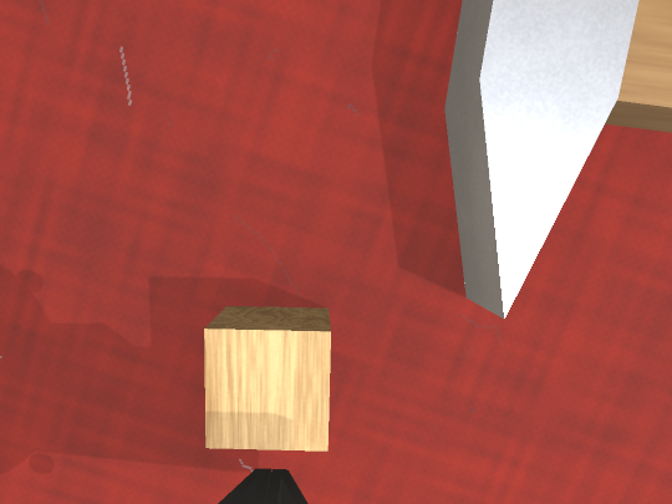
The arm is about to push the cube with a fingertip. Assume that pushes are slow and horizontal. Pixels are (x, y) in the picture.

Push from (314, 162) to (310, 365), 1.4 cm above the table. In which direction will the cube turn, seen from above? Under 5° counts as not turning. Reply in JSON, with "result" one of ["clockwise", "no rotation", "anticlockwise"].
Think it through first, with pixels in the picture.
In the picture, it goes mostly down.
The center of mass is at (272, 371).
The push's line passes right of the center of mass.
Pushing down, right of the center of mass, turns it clockwise.
Answer: {"result": "clockwise"}
